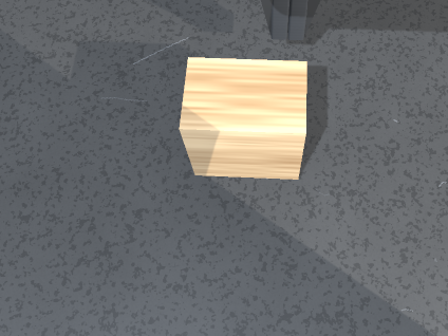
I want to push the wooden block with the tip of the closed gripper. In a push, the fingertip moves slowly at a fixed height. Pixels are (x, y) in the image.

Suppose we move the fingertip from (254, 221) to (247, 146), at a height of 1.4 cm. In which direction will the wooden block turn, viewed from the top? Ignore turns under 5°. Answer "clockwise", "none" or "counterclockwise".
none
